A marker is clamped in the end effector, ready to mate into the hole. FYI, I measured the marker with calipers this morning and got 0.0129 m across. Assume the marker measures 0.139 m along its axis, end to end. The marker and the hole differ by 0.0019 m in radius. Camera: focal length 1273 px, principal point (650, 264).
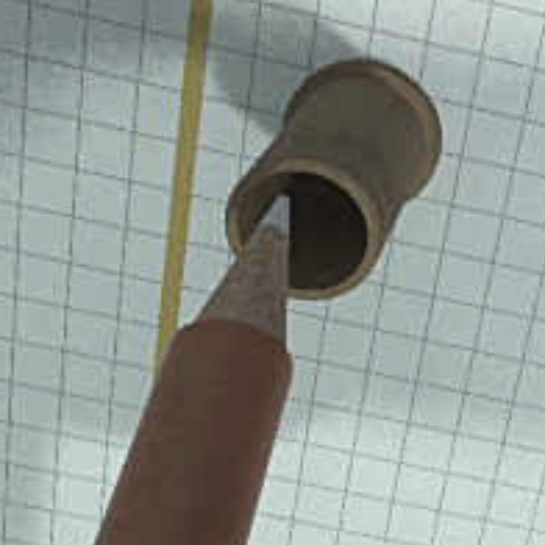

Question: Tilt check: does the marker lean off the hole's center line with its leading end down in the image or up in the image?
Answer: Up
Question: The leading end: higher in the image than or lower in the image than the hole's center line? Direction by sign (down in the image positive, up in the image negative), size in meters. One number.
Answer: -0.008
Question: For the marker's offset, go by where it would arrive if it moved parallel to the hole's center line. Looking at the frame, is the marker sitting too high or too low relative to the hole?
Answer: Too high
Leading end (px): (283, 200)
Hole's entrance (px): (302, 232)
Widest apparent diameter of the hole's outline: 135 px
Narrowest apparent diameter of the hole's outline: 116 px
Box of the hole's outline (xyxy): [236, 170, 368, 290]
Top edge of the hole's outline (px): (295, 170)
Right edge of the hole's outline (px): (368, 232)
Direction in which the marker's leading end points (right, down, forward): [0.00, -0.69, 0.73]
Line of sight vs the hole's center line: 27°
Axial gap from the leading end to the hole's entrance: 0.008 m
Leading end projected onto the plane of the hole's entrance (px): (301, 175)
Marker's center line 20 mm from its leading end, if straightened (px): (233, 269)
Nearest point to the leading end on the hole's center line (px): (285, 258)
